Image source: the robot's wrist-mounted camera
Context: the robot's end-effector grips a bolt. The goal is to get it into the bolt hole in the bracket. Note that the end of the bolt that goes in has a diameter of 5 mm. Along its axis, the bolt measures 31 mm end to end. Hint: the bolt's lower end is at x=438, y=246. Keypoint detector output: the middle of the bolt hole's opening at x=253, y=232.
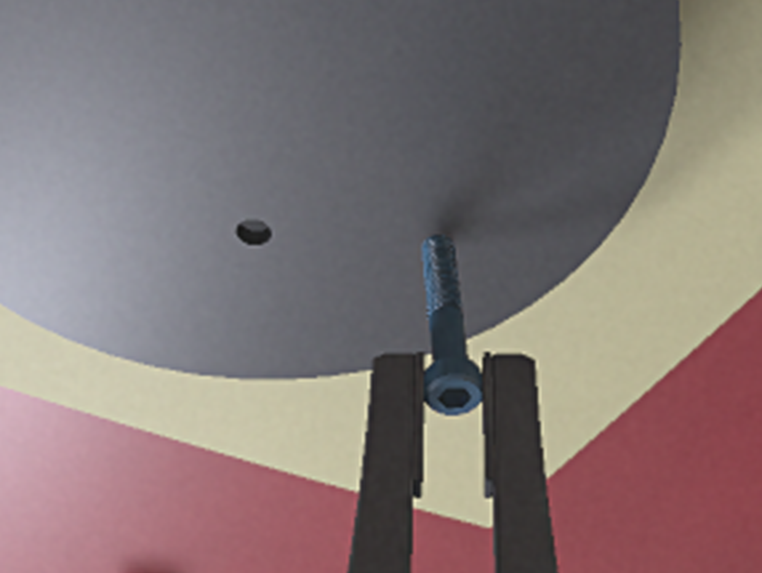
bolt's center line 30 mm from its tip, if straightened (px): x=443, y=406
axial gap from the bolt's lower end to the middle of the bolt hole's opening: 1.9 mm
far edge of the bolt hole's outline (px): x=254, y=245
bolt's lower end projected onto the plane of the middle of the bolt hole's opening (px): x=437, y=237

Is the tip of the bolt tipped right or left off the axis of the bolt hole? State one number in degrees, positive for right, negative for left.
-2

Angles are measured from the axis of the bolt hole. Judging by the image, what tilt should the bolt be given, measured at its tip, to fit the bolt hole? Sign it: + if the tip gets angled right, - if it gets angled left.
2°
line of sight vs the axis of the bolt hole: 44 degrees
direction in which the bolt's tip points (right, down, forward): [-0.09, -0.71, 0.69]

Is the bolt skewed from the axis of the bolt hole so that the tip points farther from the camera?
yes

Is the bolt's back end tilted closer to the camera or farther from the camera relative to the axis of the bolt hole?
closer

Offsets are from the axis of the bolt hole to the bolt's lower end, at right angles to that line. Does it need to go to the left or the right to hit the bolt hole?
left

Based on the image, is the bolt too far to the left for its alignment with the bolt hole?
No
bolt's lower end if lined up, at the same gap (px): x=252, y=241
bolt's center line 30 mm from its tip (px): x=454, y=391
